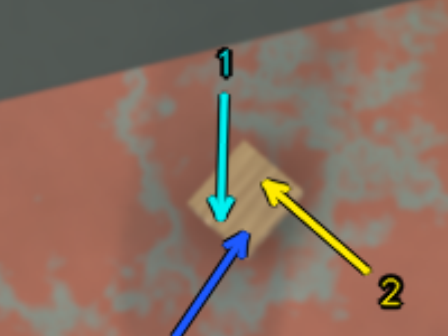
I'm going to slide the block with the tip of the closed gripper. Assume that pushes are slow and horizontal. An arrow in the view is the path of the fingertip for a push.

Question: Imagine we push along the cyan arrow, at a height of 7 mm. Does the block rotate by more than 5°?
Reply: Yes.
